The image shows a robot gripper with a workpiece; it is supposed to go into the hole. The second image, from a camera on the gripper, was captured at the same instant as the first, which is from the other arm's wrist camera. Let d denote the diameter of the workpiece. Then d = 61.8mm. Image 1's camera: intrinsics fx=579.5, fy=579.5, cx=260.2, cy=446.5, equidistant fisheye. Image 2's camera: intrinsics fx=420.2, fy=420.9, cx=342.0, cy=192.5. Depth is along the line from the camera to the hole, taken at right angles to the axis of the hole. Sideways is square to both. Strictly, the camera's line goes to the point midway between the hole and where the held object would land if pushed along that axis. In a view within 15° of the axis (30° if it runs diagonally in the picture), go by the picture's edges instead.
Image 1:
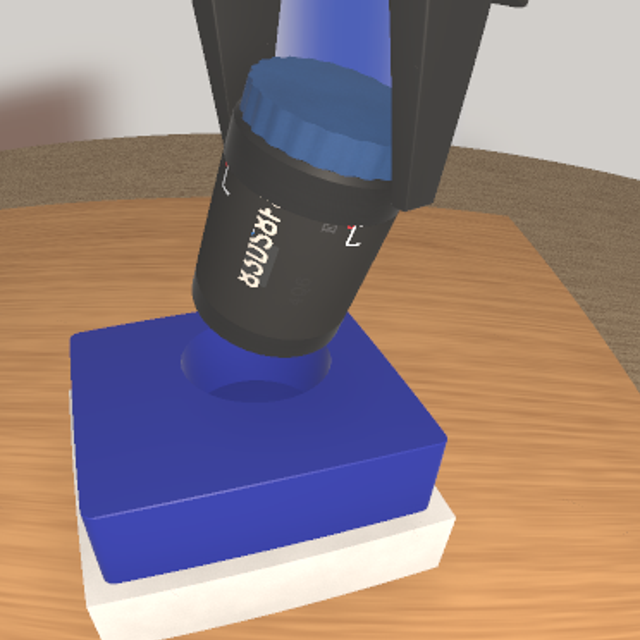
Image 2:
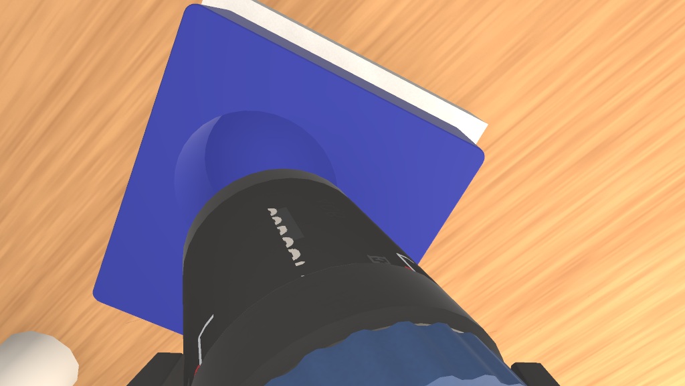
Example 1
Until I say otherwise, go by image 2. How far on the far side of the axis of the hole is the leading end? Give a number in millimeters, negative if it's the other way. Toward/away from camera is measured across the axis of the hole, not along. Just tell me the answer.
0.0
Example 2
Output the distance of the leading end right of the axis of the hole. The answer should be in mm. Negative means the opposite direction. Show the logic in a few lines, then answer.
Leading end at (277, 252), hole at (255, 192)
Gap along the axis ≈ 37.8 mm
Pushed straight in, it lands at (292, 209)
Its miss has a component of 40.0 px right
Scale that way ≈ 2.35 px/mm
Offset = 40.0 / 2.35 = 17.0 mm
=> 17.0
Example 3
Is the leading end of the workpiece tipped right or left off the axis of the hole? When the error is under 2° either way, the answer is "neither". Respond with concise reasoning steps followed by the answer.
Leading end at (277, 252)
50 mm back along its center line: (318, 345)
If it were straight, that would be at (241, 354)
The difference has a component of 66.8 px right
At about 4.11 px/mm, that's 66.8 / 4.11 = 16.3 mm
Its back end leans asin(16.3 / 50) = 19° that way, so its leading end points left
=> Left
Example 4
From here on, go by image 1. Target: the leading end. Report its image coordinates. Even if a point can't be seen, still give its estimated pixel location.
(266, 301)
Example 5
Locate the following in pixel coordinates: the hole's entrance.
(255, 356)
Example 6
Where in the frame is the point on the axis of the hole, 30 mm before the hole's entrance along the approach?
(255, 299)
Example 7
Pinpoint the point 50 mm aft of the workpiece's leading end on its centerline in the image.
(302, 204)
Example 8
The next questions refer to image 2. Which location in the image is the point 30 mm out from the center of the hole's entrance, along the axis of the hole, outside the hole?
(237, 222)
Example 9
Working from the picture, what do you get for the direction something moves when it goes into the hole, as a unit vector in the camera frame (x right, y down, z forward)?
[0.02, -0.35, 0.94]
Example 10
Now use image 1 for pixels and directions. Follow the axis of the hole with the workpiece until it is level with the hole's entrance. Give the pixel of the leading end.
(266, 376)
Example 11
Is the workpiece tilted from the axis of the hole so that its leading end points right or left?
Left
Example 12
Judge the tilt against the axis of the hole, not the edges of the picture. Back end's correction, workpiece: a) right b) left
b
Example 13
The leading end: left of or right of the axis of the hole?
Right
